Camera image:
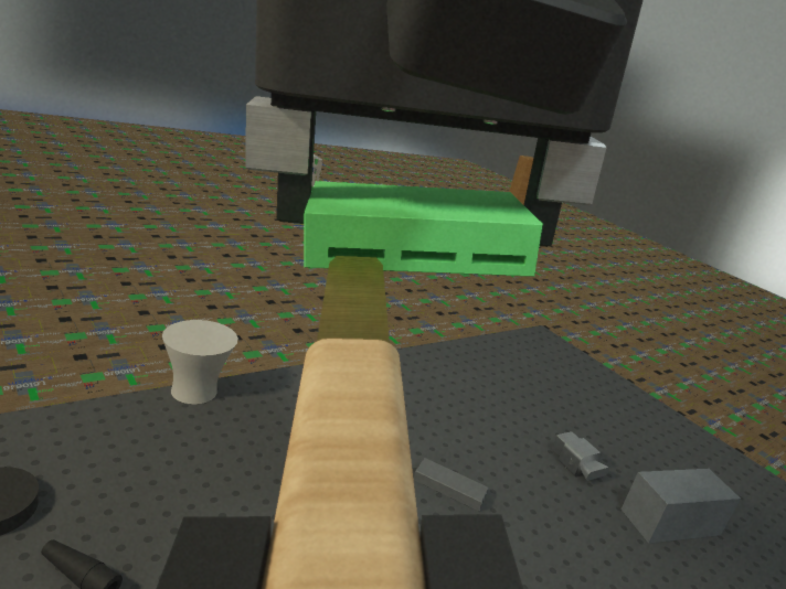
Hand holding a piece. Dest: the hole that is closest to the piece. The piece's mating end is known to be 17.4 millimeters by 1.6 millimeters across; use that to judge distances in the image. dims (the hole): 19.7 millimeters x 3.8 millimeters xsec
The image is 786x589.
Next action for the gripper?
It's lined up and straight, so guide it straight in.

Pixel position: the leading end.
[356, 257]

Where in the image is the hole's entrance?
[356, 253]

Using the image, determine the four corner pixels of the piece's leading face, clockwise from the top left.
[336, 255], [376, 257], [376, 259], [336, 258]

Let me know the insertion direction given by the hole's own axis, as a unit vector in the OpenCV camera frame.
[-0.09, -0.36, 0.93]

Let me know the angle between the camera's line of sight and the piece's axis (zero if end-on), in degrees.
19 deg

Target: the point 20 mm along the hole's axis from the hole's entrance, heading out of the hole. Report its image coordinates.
[355, 274]

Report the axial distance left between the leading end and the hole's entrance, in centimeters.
0.4 cm

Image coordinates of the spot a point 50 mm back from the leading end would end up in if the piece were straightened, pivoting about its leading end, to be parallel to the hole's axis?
[354, 320]

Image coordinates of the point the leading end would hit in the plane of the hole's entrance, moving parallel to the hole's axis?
[356, 253]
